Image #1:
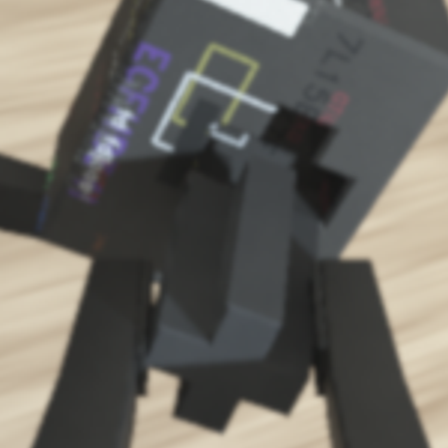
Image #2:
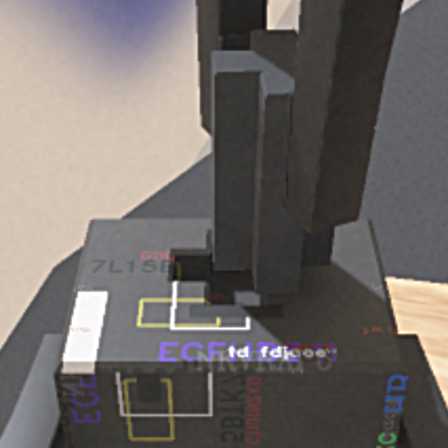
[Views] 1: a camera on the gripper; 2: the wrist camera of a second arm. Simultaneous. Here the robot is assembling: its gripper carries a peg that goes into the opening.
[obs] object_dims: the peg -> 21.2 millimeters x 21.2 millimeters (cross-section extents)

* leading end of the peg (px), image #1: (247, 214)
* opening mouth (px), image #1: (271, 177)
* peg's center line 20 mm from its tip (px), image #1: (237, 289)
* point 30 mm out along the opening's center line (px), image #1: (278, 296)
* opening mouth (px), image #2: (234, 264)
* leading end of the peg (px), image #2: (269, 257)
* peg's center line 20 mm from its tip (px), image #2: (275, 164)
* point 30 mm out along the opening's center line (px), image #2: (235, 113)
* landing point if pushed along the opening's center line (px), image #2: (269, 267)
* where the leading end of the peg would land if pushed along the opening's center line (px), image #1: (247, 205)
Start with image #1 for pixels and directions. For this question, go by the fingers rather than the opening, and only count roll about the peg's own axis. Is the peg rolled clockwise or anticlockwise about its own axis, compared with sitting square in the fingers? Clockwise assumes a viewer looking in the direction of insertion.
clockwise
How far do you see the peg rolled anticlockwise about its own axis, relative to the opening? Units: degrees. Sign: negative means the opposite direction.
5
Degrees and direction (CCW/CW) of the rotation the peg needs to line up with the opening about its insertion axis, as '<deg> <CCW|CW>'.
5 CW
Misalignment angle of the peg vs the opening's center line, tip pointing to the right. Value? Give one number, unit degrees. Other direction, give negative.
5
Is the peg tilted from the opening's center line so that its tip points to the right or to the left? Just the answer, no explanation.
right
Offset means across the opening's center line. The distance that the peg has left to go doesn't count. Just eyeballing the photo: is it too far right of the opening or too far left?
It's too far left.
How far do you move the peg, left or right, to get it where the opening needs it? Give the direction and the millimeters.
4 mm right
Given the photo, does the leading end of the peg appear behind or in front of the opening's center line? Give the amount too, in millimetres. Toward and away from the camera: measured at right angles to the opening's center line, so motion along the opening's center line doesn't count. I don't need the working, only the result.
5 mm behind
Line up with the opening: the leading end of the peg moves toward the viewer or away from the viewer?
toward
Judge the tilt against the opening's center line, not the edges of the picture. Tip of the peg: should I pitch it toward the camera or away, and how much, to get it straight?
Toward, 2°
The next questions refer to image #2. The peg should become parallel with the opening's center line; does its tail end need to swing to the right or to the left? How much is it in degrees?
1° left
